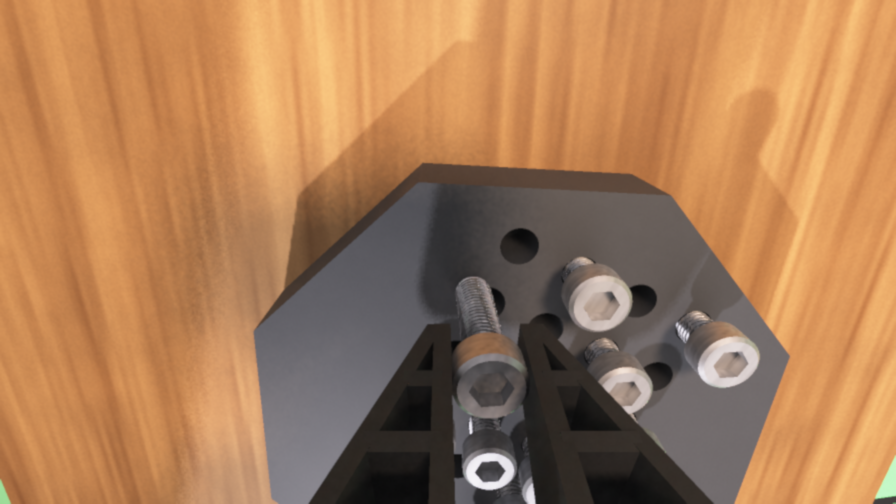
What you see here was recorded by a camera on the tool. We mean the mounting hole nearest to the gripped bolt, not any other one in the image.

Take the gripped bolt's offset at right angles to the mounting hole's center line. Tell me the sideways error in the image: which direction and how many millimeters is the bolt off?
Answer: Left, 2.7 mm

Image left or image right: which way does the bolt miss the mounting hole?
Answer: Image left

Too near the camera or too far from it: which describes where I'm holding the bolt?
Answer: Too near the camera.

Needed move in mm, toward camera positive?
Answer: -4.4 mm
